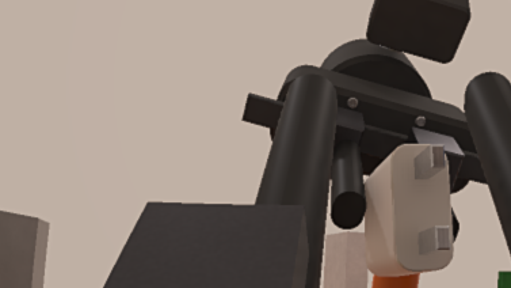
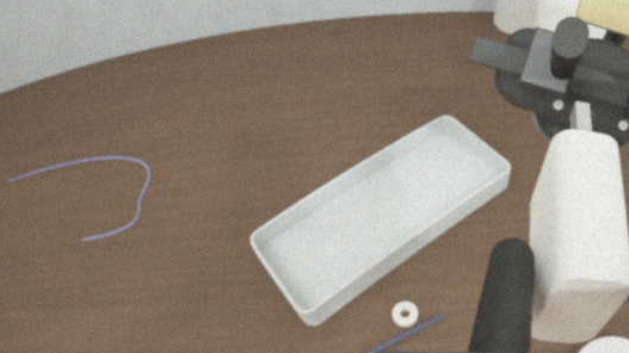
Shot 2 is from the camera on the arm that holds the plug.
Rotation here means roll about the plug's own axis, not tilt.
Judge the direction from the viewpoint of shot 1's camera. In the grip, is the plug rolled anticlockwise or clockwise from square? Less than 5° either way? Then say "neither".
anticlockwise
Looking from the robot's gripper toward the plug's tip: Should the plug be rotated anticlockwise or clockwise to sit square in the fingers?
anticlockwise
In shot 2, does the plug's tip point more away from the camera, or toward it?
away
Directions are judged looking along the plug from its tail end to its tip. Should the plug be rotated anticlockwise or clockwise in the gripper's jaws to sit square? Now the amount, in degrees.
anticlockwise, 14°
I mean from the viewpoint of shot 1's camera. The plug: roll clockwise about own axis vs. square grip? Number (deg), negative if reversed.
-14
